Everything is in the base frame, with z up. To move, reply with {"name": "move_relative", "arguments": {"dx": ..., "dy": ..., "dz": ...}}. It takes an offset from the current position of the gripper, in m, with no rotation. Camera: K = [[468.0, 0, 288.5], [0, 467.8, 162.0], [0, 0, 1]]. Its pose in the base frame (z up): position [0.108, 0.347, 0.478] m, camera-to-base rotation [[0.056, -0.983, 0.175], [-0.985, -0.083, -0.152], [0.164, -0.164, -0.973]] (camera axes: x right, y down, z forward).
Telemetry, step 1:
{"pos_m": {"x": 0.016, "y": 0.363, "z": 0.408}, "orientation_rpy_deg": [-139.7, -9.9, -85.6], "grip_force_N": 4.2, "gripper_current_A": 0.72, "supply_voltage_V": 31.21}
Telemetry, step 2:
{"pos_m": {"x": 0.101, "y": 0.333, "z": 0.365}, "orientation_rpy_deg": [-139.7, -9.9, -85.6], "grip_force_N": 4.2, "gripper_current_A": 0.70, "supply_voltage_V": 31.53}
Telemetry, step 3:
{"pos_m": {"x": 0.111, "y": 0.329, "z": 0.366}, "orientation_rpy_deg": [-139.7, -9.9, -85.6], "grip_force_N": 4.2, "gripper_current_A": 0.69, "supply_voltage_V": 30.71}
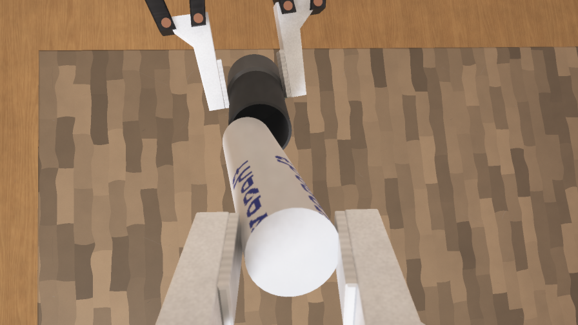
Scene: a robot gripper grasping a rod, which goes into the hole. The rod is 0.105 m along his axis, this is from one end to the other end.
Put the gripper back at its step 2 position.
{"name": "move_relative", "arguments": {"dx": -0.010, "dy": 0.004, "dz": -0.001}}
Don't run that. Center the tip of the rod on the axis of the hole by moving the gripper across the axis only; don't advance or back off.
{"name": "move_relative", "arguments": {"dx": 0.003, "dy": -0.005, "dz": 0.002}}
